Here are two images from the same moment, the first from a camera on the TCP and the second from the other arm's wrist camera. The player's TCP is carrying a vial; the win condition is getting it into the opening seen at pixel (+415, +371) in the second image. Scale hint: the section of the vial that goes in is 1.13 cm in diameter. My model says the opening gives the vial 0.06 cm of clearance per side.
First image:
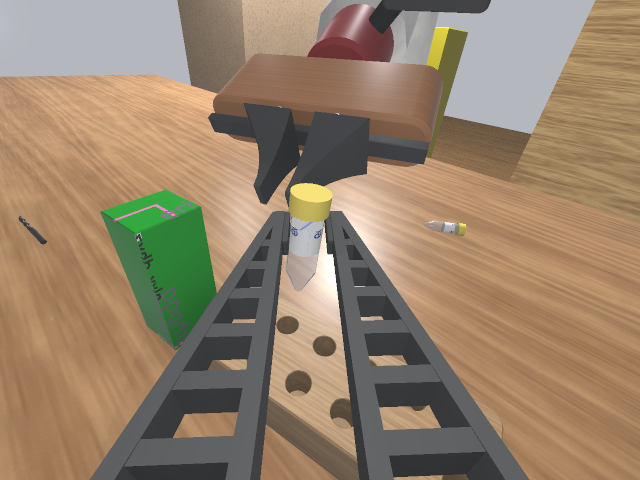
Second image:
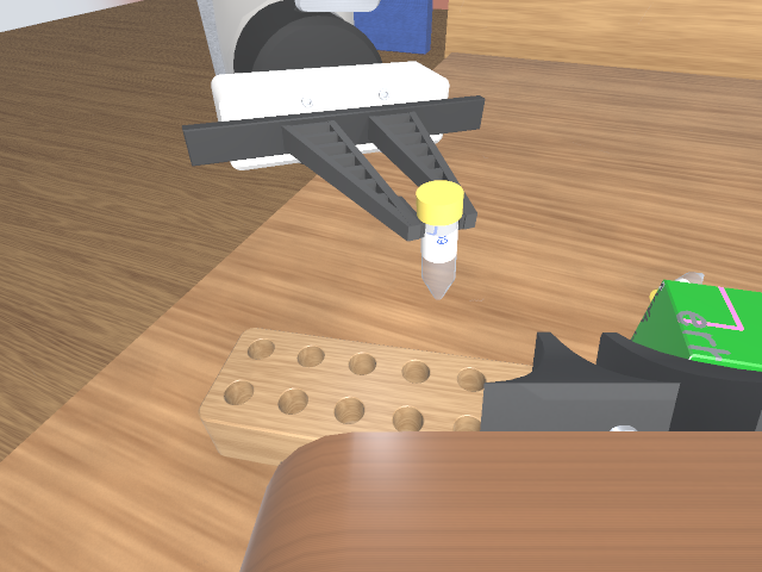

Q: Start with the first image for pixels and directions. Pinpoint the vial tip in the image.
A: (298,288)
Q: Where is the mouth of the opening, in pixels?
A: (298,383)
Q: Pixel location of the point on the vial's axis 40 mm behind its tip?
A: (310,198)
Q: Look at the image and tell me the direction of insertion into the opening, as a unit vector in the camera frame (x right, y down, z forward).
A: [-0.07, 0.82, 0.57]
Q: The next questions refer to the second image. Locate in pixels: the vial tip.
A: (438,297)
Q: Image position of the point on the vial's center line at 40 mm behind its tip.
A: (439,199)
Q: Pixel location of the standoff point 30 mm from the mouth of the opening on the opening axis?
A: (418,324)
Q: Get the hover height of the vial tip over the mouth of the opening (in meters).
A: 0.0525 m
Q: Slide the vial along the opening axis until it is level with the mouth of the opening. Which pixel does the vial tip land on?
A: (429,385)
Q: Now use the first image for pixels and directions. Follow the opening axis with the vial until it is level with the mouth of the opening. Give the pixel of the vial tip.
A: (295,364)
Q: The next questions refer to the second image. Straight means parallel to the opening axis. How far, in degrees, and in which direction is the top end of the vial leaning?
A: 3° to the left
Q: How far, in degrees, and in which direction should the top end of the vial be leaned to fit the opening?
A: 3° to the right
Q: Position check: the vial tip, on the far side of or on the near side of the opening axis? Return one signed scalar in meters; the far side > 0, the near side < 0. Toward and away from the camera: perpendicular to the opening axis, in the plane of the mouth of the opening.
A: -0.0071
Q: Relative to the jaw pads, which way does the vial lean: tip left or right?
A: right
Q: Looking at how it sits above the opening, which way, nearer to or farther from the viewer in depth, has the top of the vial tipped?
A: Toward the viewer
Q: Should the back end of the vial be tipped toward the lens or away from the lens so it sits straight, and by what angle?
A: Away from the lens, 2°
